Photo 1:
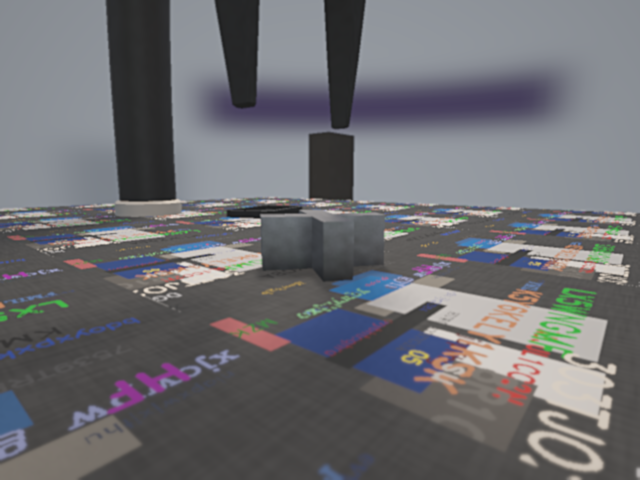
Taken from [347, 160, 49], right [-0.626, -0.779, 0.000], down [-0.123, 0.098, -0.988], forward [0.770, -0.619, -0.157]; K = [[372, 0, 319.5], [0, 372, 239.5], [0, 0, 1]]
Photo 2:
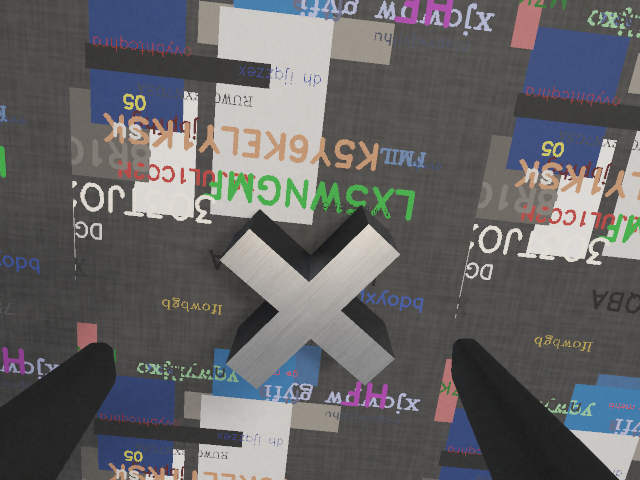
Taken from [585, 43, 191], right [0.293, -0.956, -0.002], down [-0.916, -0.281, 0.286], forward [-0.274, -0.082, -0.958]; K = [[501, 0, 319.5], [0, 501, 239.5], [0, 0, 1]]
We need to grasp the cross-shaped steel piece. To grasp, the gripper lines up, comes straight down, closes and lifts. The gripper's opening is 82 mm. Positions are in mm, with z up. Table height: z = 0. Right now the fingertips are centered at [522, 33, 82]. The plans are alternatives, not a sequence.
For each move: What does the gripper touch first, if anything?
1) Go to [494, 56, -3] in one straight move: The cross-shaped steel piece
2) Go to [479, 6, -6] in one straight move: The table
